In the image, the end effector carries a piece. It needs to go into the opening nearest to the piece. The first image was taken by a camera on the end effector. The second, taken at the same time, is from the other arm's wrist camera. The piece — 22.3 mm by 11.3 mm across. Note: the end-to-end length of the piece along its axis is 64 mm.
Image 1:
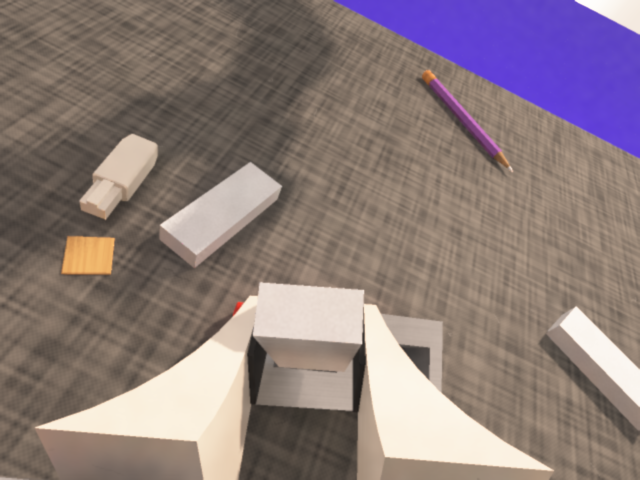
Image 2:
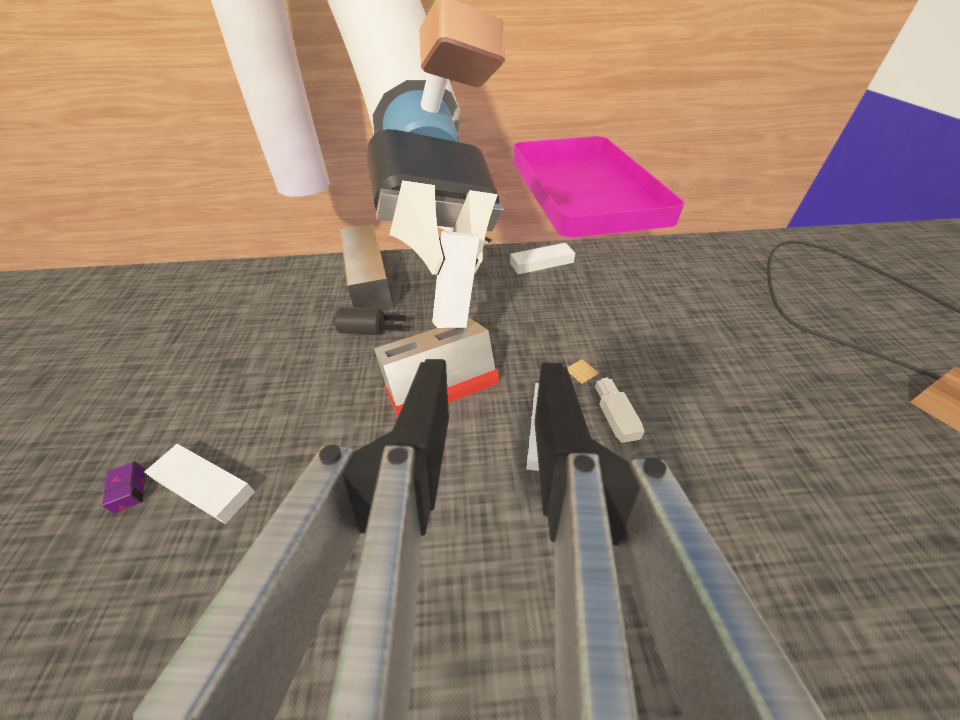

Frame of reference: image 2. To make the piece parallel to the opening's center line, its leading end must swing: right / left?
Right

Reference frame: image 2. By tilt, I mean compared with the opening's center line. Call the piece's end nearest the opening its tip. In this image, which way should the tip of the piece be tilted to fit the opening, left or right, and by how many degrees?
Right, 19 degrees
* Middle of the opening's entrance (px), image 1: (307, 351)
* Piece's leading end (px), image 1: (313, 352)
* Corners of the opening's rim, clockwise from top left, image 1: (277, 330), (339, 337), (337, 372), (273, 367)
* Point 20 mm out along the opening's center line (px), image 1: (324, 352)
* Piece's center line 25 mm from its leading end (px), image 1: (312, 341)
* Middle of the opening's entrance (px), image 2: (451, 332)
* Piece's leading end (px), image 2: (449, 324)
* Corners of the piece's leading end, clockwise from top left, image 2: (432, 322), (460, 321), (466, 327), (437, 327)
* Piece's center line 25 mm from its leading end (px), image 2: (453, 291)
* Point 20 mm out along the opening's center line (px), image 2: (445, 307)
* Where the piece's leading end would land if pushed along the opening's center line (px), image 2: (451, 332)
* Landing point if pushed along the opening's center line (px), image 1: (307, 352)

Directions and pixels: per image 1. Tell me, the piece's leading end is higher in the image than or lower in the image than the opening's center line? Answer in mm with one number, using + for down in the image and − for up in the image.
+0.1

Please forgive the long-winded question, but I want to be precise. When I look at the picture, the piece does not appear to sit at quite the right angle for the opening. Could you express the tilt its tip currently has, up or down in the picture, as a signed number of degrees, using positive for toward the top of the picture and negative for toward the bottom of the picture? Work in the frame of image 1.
-7°

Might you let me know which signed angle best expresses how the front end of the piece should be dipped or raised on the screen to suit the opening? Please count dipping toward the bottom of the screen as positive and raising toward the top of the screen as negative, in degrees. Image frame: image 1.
-7°
